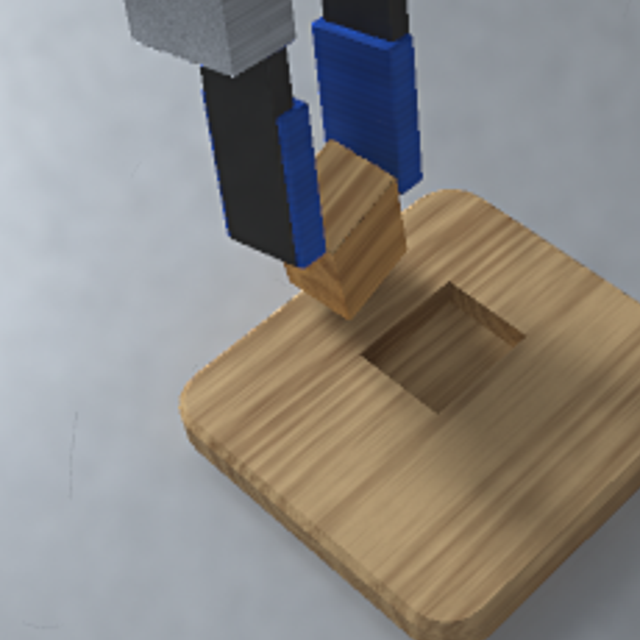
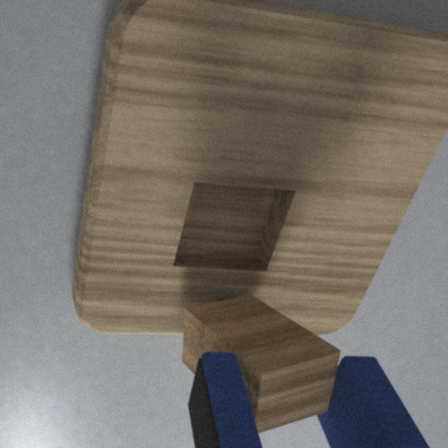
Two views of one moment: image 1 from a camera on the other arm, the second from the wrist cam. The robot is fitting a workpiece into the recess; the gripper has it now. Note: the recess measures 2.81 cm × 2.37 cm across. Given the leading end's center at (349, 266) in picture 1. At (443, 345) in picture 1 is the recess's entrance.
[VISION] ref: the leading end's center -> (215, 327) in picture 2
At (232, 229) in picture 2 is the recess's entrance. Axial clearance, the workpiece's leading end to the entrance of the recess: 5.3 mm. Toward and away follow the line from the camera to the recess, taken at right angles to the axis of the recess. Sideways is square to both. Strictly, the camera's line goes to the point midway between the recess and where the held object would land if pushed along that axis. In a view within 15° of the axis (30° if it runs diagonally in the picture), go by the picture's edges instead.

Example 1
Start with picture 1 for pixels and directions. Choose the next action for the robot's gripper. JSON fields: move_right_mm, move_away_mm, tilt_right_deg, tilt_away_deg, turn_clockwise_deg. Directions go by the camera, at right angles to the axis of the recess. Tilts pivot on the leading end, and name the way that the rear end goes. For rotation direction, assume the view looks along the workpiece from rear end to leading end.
{"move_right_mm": 18.6, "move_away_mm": -21.1, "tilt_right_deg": 2, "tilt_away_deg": 13, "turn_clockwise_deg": 8}
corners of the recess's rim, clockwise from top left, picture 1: (359, 354), (449, 280), (527, 336), (437, 414)
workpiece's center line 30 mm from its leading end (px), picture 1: (332, 199)
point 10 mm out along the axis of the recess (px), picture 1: (441, 316)
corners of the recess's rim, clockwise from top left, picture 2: (194, 182), (295, 190), (266, 270), (172, 266)
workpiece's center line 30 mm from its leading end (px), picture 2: (292, 388)
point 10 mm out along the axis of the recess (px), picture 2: (250, 246)
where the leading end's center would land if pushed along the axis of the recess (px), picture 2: (208, 316)
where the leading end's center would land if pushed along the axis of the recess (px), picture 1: (351, 282)
